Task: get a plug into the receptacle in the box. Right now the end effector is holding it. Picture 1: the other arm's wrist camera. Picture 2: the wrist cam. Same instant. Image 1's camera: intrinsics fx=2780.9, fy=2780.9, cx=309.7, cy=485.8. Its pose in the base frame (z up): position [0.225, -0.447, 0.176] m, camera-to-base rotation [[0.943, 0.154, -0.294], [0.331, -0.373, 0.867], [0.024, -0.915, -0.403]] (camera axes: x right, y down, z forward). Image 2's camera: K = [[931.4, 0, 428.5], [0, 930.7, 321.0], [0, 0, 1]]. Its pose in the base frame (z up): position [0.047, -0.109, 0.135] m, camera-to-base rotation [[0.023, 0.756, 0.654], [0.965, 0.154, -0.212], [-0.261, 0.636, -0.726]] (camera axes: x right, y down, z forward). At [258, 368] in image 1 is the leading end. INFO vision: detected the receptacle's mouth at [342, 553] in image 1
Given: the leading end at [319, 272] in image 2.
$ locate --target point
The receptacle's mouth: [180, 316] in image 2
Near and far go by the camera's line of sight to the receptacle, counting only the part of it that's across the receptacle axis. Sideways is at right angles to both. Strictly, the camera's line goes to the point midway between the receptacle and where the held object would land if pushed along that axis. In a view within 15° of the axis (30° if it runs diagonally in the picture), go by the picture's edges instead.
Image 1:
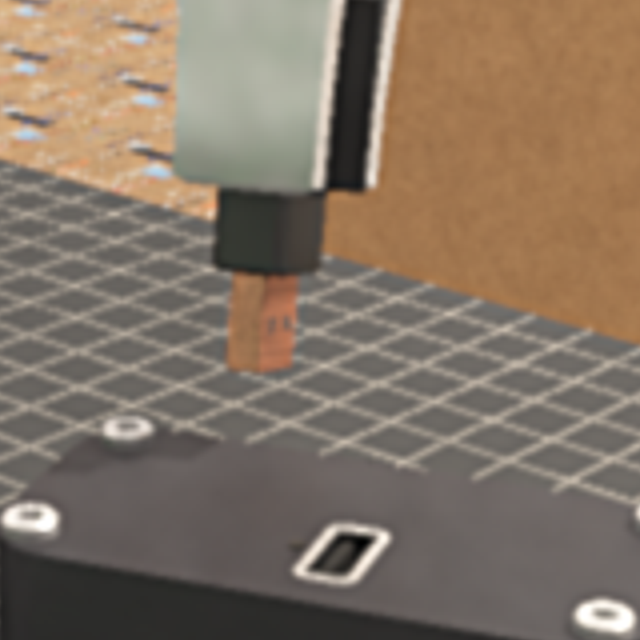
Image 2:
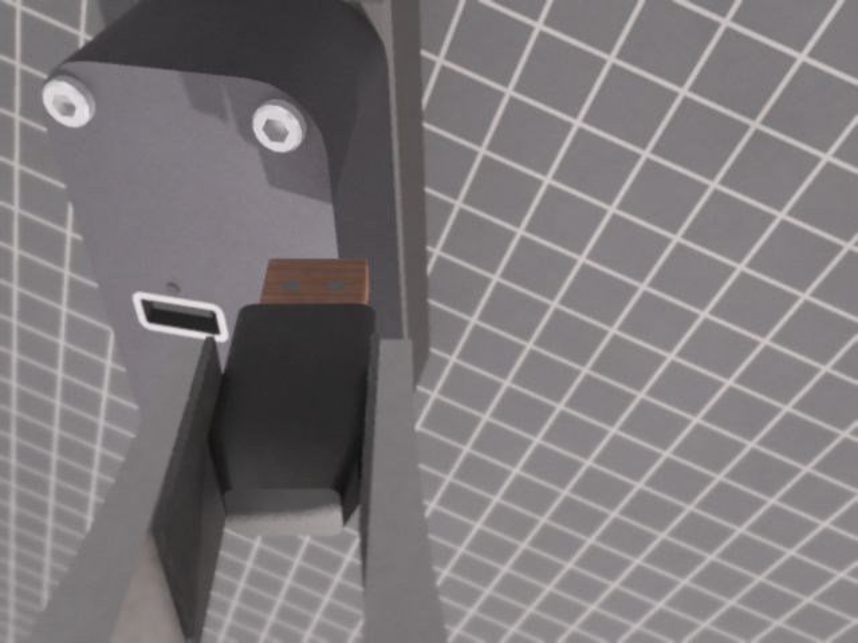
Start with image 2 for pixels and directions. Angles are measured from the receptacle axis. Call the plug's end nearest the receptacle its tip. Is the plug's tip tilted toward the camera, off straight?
No.

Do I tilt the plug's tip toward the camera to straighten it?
Yes.

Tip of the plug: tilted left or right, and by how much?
Left by 12.0°

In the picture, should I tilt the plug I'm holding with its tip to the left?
No

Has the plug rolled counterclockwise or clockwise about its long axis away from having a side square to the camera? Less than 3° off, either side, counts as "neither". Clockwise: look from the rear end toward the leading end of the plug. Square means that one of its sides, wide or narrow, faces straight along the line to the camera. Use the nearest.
counterclockwise

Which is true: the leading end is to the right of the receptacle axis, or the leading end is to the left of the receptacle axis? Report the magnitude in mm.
right, 12.2 mm

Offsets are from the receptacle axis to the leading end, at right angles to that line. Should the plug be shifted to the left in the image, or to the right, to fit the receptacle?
It should be shifted to the left.

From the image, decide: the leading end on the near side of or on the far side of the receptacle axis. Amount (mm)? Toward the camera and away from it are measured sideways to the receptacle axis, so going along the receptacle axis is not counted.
near side, 32.6 mm

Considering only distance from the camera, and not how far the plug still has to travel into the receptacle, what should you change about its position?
Move it farther from the camera

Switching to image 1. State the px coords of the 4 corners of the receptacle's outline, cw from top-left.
[338, 528], [381, 535], [346, 580], [302, 572]

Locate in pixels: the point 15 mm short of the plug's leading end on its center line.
[268, 246]

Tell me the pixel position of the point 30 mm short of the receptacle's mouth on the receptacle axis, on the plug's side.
[350, 305]

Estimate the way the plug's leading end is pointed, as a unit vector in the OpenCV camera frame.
[-0.08, 0.99, 0.15]

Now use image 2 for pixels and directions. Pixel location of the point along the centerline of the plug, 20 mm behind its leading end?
[303, 383]

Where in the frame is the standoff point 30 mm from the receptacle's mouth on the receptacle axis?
[73, 465]

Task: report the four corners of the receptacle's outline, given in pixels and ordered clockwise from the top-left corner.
[138, 297], [216, 310], [222, 336], [146, 323]

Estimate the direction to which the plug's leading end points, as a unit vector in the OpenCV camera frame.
[-0.01, -0.63, 0.78]

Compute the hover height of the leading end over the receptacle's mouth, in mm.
9.4 mm

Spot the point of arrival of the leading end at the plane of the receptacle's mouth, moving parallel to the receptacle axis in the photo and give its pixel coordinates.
[344, 229]

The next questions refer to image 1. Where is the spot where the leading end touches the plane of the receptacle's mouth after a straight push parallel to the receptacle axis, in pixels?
[257, 438]

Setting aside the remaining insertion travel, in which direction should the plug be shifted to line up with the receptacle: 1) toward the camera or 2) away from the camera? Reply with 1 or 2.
1

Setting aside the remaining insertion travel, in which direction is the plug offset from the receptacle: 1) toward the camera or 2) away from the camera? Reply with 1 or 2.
2
